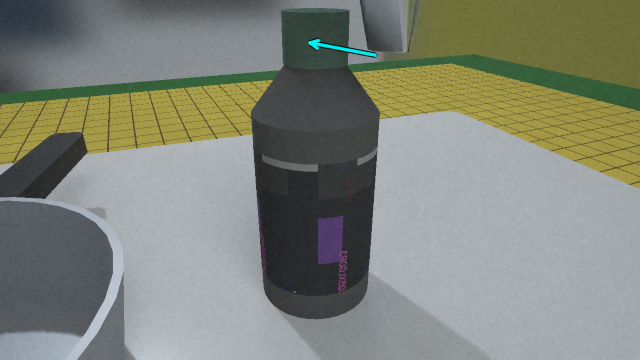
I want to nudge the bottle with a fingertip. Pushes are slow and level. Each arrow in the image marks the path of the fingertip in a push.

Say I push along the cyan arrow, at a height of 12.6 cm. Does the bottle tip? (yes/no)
yes
